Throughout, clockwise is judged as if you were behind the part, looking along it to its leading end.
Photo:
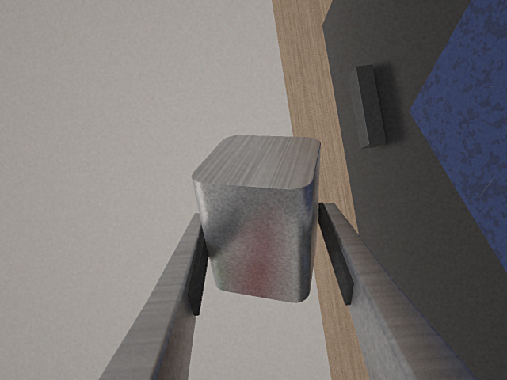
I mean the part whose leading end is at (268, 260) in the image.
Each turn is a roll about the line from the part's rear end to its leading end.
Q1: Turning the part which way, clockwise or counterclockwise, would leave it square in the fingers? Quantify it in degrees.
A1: Counterclockwise, 16 degrees
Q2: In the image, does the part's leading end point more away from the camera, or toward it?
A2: Away
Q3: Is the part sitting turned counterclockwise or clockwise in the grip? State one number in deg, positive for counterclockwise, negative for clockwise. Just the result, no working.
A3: -16
